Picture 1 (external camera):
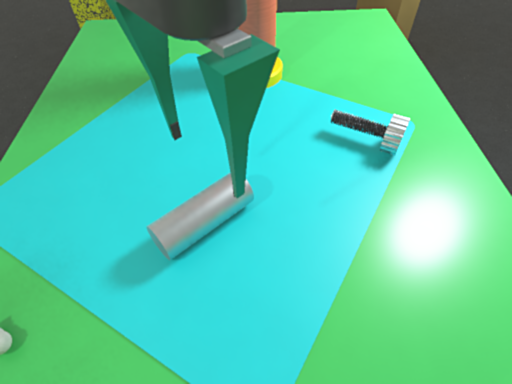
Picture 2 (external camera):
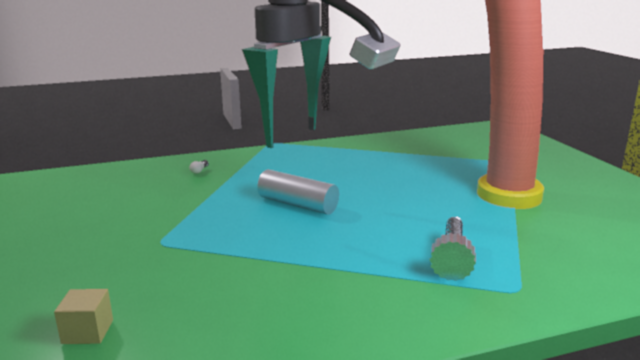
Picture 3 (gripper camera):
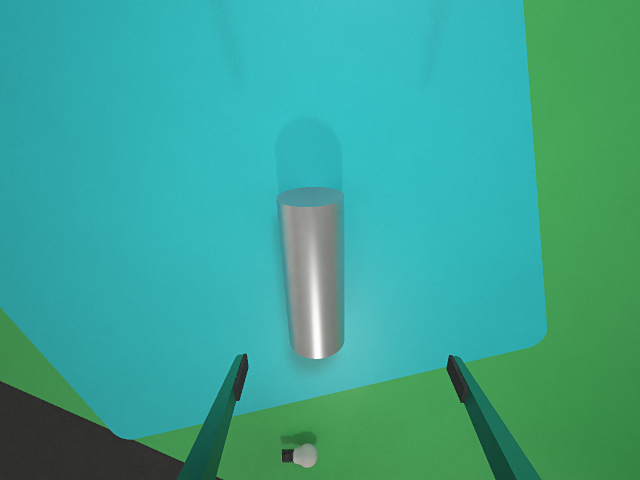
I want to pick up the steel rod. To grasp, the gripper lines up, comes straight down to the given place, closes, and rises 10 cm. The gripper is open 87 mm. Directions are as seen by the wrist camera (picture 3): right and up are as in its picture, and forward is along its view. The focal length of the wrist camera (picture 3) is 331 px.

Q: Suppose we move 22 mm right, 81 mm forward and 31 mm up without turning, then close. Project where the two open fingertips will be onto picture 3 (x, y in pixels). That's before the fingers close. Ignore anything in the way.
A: [306, 271] and [434, 271]

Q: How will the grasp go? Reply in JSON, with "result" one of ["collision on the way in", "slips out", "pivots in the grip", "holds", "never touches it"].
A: {"result": "collision on the way in"}
